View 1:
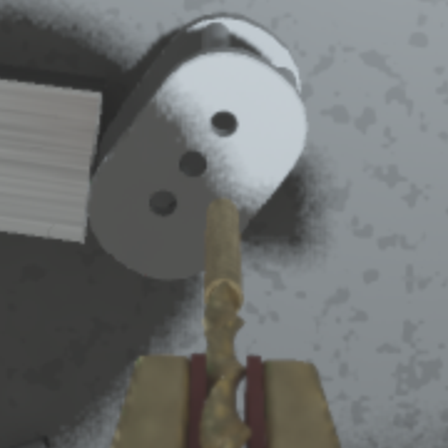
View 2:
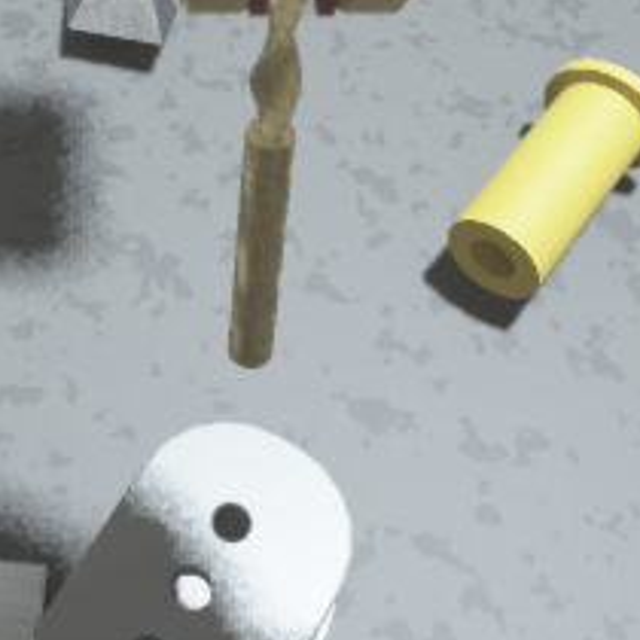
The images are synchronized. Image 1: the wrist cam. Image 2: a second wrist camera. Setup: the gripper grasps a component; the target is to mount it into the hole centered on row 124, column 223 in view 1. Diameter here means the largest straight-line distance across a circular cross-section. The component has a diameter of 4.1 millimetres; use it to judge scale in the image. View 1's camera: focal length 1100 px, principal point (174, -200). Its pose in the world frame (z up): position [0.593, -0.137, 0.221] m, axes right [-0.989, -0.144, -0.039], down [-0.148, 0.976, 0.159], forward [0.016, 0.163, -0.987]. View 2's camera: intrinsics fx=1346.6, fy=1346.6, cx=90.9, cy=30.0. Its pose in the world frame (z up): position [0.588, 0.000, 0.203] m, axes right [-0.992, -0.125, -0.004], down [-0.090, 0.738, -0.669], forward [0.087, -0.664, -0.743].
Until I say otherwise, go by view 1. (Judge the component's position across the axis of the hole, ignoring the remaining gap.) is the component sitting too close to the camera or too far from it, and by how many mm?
too close to the camera, 3.0 mm
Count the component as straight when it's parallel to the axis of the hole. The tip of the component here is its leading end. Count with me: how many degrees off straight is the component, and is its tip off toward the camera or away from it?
12 degrees, away from the camera.
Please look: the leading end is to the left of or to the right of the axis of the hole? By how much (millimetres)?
left, 0.3 mm
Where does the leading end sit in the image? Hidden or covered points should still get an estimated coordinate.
(222, 213)
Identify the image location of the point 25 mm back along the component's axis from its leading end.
(223, 290)
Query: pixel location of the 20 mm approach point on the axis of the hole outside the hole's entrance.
(224, 188)
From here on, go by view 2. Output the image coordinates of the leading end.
(249, 354)
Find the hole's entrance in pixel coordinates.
(231, 522)
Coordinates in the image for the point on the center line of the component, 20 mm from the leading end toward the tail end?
(264, 197)
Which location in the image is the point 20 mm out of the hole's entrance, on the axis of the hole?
(246, 441)
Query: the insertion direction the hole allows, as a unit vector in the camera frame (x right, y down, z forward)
[0.00, 0.67, 0.74]
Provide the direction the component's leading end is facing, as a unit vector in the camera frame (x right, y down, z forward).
[0.01, 0.81, 0.59]
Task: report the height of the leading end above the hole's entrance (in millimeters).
31.9 mm
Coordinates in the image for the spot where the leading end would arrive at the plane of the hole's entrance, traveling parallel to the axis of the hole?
(225, 495)
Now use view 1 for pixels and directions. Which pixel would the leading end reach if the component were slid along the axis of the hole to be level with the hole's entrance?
(221, 106)
